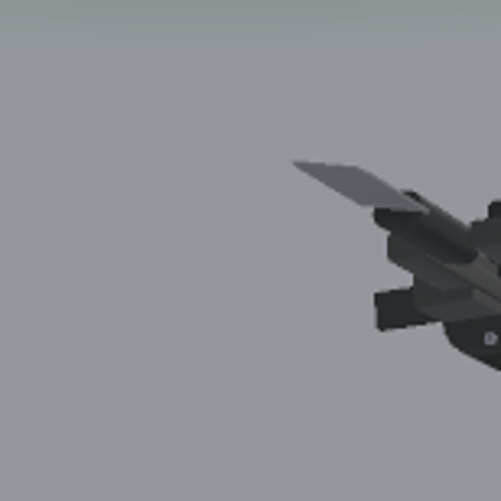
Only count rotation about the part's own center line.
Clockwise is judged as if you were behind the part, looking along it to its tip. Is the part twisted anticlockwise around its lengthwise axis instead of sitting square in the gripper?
Yes
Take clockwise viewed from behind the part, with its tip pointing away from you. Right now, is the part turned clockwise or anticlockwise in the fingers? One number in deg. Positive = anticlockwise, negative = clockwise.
+15
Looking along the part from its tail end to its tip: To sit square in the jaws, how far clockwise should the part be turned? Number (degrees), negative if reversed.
+15
